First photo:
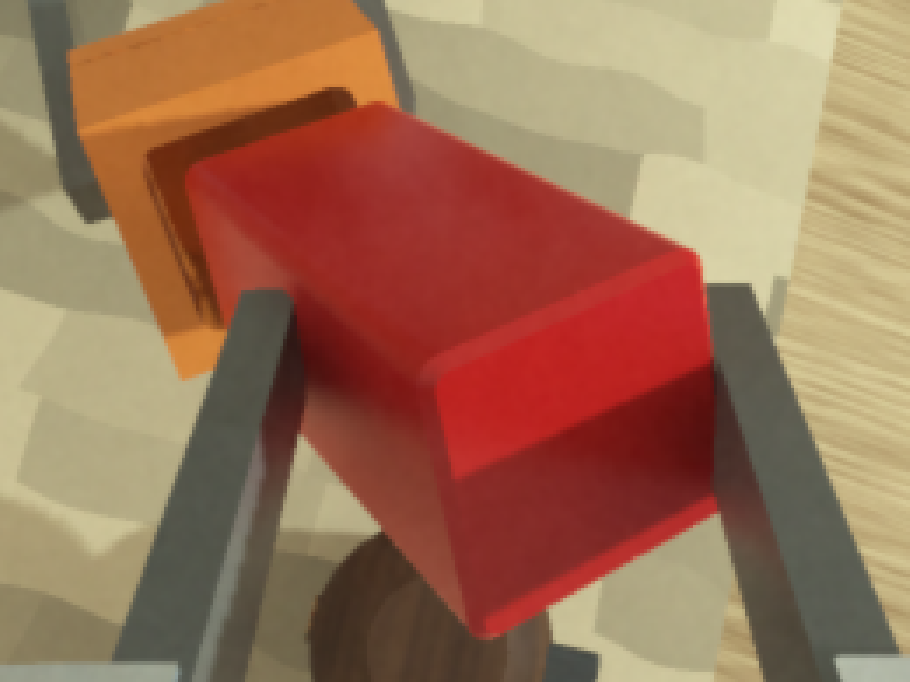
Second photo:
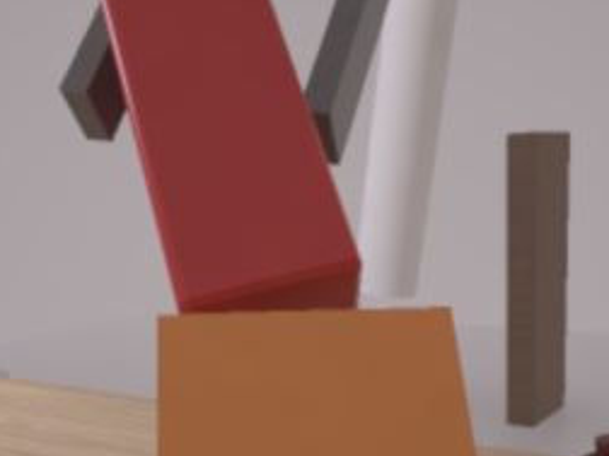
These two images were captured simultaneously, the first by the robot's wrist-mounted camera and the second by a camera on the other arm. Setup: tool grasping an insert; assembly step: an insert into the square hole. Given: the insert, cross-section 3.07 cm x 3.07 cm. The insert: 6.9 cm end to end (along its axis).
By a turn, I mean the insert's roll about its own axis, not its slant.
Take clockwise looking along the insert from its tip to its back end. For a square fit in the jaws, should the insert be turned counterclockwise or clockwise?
Counterclockwise
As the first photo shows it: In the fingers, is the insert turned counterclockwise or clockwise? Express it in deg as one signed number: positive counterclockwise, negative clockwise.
+10
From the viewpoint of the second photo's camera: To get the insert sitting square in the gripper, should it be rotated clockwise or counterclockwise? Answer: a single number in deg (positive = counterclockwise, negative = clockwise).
+10
